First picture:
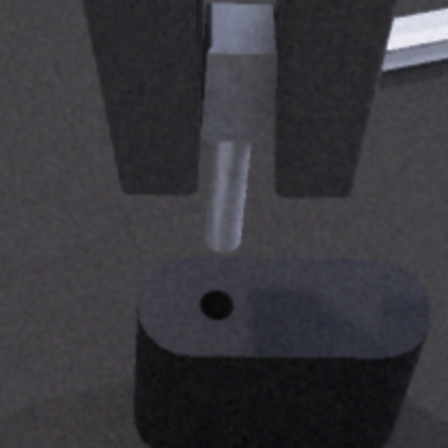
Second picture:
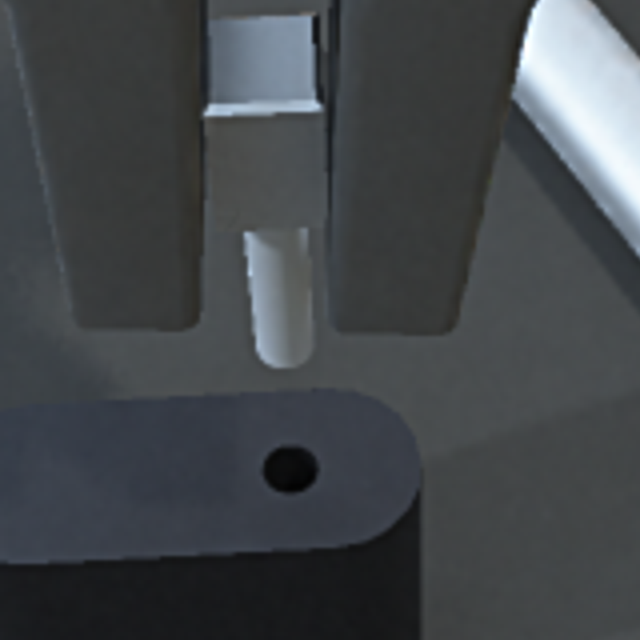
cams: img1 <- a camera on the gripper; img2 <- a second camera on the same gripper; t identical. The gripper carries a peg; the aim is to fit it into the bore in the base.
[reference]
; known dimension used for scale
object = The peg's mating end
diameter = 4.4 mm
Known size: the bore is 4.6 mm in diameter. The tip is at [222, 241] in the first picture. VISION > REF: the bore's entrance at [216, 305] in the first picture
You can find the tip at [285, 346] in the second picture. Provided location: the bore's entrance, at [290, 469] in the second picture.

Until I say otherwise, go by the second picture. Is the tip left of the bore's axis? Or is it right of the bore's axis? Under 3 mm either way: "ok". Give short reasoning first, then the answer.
Tip at [285, 346], bore at [290, 469]
Gap along the axis ≈ 16.5 mm
Pushed straight in, it lands at [295, 461]
Its miss has a component of 5.1 px right
Scale that way ≈ 12.32 px/mm
Offset = 5.1 / 12.32 = 0.4 mm
Final answer: ok
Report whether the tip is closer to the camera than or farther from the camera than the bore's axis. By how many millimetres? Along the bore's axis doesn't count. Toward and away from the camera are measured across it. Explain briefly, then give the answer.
The second picture: tip at [285, 346], bore at [290, 469]
The first picture: tip at [222, 241], bore at [216, 305]
Let g be the gap along the axis, d the offset away from the second picture's camera, and s the offset to the right in the second picture
s ≈ 0.4 mm
In the second picture it looks 9.3 mm out along the axis: 0.52 g + 0.85 d = 9.3
In the first picture it looks 7.8 mm out along the axis: 0.52 g - 0.85 d - 0.14 s = 7.8
Solving: g = 16.5 mm, d = 0.8 mm
Final answer: 0.8 mm farther
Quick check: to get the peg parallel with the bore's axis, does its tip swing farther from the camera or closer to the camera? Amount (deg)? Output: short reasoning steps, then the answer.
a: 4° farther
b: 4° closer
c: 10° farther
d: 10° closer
If it were straight, the peg would be seen about 34° from end-on
It's seen about 30° from end-on
Its tail end leans 34 - 30 = 4° closer to the camera, so its tip points farther from the camera
Final answer: b
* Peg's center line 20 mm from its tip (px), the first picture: [232, 131]
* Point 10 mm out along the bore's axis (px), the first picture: [221, 264]
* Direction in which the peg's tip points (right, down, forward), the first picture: [-0.06, 0.68, 0.73]
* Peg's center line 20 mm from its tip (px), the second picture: [273, 203]
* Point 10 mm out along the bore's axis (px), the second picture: [284, 402]
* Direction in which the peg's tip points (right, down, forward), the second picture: [0.05, 0.55, 0.83]
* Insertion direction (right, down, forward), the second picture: [0.06, 0.62, 0.79]
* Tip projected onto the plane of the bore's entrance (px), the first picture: [214, 309]
